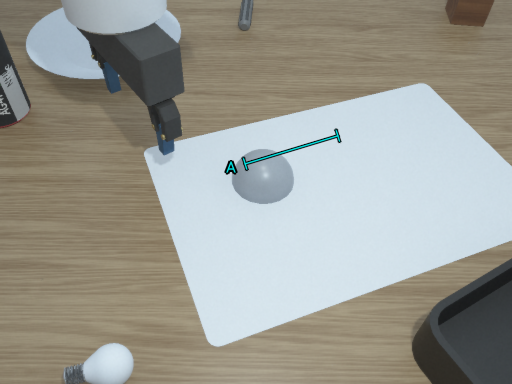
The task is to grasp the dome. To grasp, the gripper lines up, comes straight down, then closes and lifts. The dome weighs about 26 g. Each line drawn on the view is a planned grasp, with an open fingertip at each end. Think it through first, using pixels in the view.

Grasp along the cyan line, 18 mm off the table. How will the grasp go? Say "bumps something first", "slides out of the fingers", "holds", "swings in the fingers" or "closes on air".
Open fingertips: (245, 163) and (337, 135)
Way in: a finger hits the dome at (247, 163).
Answer: bumps something first
